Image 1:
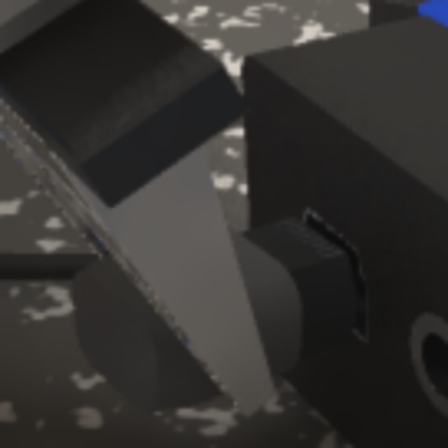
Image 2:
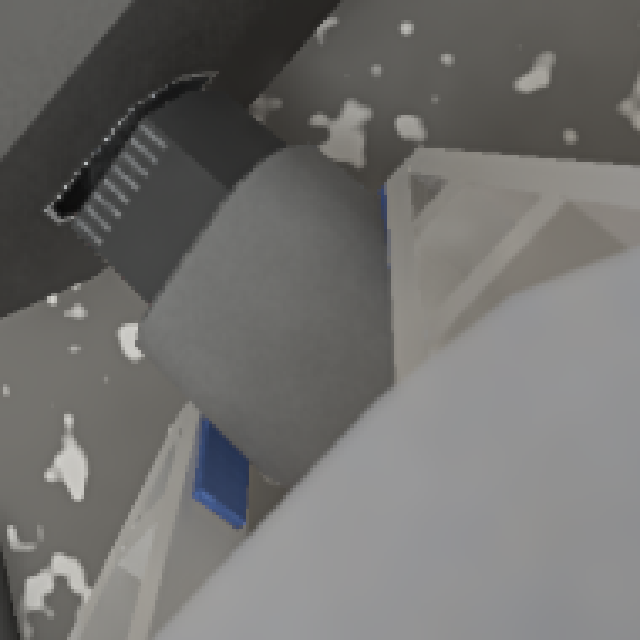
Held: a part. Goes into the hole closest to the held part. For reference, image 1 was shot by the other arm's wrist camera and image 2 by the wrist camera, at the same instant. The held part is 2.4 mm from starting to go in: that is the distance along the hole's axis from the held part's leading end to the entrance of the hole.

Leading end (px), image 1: (318, 274)
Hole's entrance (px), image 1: (332, 270)
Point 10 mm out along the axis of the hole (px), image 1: (276, 288)
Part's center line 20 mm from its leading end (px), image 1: (211, 309)
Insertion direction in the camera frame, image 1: [0.80, -0.30, 0.52]
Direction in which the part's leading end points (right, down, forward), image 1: [0.72, -0.29, 0.63]
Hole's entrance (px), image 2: (126, 148)
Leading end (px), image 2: (140, 165)
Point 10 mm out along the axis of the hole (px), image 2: (190, 216)
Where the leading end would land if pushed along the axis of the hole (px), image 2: (125, 148)
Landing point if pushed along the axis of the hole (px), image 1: (332, 269)
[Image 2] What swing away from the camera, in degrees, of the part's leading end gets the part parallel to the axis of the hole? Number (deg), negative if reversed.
-6.5
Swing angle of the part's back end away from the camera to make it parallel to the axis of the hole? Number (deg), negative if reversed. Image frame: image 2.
6.5
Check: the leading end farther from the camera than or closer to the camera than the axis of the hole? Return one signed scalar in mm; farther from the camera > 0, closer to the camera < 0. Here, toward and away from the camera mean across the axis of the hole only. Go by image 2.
-0.2
